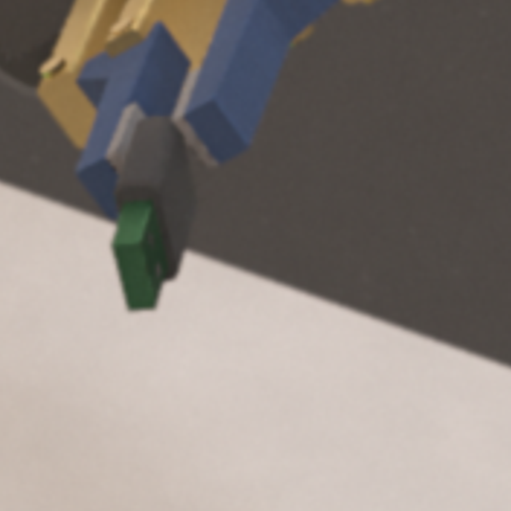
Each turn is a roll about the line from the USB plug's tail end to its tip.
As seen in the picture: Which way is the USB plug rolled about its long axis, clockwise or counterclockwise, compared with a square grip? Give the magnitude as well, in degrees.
23 degrees clockwise
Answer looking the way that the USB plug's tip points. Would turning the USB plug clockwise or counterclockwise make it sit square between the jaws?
Clockwise
